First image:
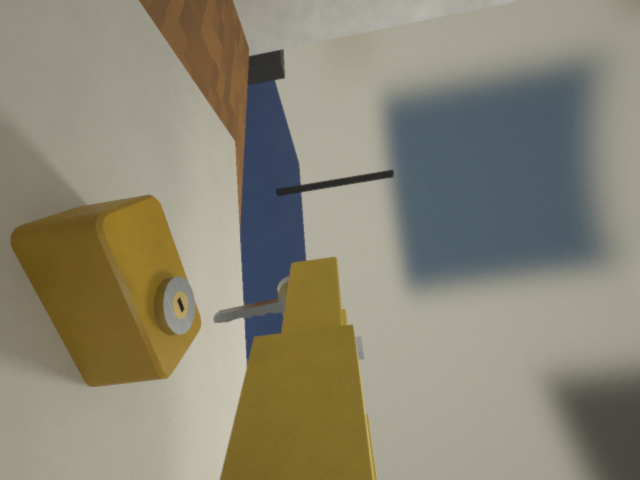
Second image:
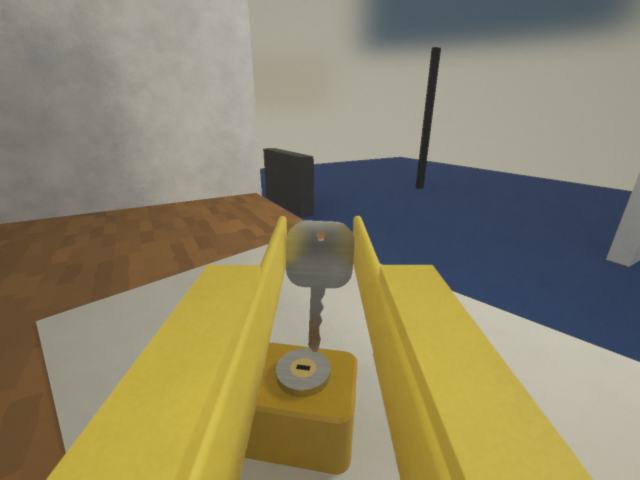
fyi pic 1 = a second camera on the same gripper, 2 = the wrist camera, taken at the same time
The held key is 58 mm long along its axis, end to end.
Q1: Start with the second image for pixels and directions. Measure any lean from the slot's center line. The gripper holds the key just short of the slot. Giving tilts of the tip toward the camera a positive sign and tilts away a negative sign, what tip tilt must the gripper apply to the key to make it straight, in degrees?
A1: -9.8°

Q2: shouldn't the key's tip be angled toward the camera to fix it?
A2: no

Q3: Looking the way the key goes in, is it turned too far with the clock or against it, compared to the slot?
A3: Against it

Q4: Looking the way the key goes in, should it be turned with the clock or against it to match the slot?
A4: With it

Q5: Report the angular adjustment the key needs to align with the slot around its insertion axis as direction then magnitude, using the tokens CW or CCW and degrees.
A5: CW 9.7

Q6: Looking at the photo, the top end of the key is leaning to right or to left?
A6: right

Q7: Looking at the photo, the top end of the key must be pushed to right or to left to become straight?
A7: left

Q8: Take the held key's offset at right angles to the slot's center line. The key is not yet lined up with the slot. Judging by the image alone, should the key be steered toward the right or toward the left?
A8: Toward the left

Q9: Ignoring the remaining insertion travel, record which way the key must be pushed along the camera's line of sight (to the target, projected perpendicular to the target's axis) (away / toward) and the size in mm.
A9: Away, 6.2 mm

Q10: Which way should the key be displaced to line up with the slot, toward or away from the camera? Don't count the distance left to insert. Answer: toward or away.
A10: away

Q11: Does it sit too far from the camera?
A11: No.
